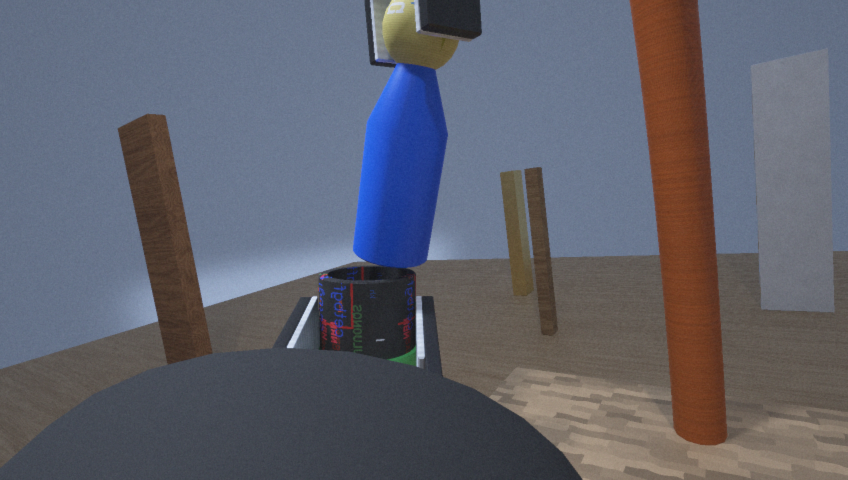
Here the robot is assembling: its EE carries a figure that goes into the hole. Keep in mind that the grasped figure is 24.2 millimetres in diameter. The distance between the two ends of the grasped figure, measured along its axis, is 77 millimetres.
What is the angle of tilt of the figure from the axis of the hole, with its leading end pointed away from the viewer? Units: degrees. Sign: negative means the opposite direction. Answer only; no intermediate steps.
12
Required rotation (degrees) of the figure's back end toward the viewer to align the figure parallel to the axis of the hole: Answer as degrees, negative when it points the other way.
-12
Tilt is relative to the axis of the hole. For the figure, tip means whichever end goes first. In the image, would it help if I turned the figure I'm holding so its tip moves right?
Yes
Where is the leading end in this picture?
x=390, y=254
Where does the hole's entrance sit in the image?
x=367, y=272
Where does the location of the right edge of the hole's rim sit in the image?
x=407, y=272
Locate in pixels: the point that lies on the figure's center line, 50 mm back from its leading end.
x=412, y=92
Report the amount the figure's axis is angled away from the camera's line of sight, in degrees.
70 degrees
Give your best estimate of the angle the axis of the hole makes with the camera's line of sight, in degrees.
80 degrees
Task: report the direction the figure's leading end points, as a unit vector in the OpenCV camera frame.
[-0.15, 0.94, 0.29]
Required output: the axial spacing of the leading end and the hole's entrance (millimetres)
6.2 mm
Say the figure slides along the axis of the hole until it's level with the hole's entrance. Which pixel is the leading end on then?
x=390, y=273
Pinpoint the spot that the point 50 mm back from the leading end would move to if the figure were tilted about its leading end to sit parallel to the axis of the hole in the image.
x=389, y=95
